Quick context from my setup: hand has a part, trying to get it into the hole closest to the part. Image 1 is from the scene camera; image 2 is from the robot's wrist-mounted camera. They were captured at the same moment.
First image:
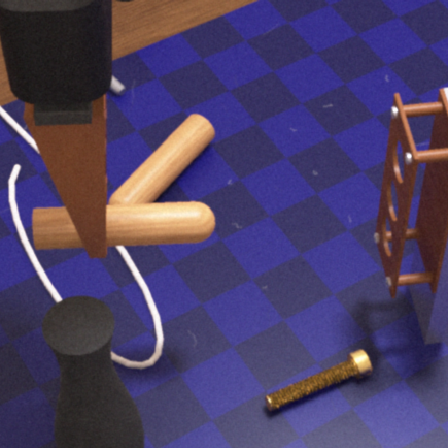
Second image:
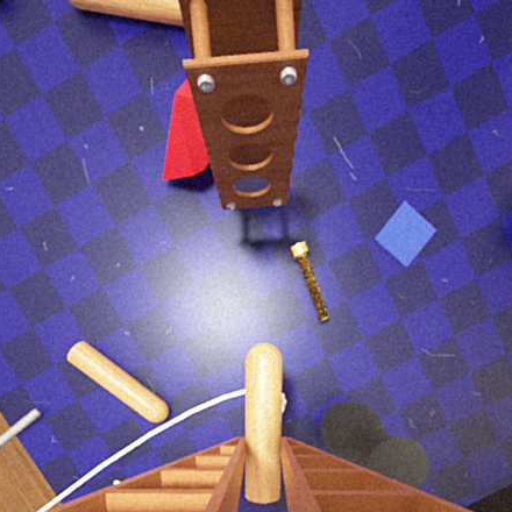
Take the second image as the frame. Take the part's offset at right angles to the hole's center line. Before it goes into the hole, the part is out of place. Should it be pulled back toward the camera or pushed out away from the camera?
Pulled back
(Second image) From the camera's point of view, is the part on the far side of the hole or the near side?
The far side
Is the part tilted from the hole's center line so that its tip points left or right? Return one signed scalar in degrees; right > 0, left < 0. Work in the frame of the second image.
5
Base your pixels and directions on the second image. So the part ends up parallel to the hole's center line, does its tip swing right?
No
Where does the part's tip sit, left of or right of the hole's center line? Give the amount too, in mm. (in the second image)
0.5 mm left
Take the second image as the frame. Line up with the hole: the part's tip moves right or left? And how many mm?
0.5 mm right
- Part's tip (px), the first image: (214, 221)
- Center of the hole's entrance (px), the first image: (392, 199)
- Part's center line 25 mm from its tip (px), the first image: (155, 224)
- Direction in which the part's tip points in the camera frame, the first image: [1.00, -0.05, 0.08]
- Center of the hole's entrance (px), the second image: (250, 157)
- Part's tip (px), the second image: (264, 343)
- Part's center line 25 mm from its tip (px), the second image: (263, 396)
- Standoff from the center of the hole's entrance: 77.0 mm
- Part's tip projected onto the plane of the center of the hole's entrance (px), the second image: (249, 160)
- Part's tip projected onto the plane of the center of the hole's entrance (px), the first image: (391, 201)
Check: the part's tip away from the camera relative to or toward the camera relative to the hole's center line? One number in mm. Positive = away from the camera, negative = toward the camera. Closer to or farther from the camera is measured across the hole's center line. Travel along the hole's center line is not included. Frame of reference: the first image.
1.7
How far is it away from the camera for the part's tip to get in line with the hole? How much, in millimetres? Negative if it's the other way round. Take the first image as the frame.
-1.7
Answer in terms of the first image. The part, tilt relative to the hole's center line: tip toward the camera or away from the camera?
Toward
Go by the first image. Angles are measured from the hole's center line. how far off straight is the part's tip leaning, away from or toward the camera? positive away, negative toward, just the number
-3°
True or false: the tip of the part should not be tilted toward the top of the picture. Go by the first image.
False
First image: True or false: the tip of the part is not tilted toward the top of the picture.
True
